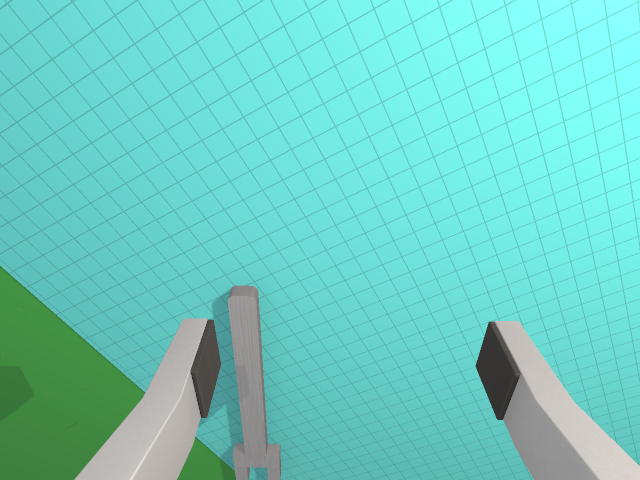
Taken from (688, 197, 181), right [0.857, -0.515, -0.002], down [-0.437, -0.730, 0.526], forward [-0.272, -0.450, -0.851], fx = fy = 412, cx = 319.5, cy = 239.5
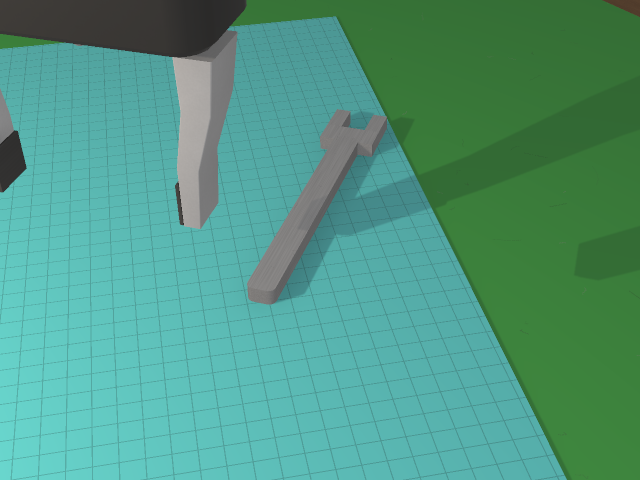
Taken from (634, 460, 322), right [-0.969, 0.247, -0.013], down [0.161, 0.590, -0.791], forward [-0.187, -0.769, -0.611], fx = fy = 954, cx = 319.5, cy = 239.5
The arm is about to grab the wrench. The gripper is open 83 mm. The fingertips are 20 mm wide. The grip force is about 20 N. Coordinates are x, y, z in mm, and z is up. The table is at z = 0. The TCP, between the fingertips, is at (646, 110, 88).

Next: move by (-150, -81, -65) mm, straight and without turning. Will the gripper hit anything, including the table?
No.

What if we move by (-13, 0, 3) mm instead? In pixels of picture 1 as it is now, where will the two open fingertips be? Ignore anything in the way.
(183, 364) and (444, 366)

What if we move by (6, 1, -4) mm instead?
(234, 324) and (494, 326)

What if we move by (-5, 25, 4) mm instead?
(145, 304) and (439, 307)
